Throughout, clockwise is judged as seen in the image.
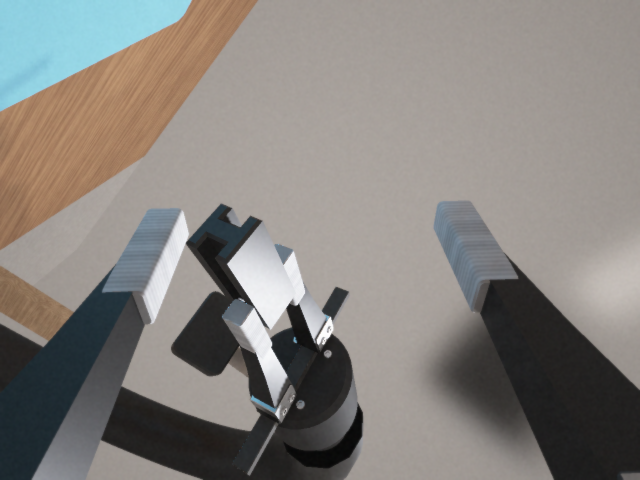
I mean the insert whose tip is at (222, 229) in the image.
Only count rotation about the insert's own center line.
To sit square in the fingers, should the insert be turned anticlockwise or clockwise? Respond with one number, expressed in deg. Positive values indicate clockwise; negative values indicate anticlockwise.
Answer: -4.1
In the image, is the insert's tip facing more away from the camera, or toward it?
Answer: Toward
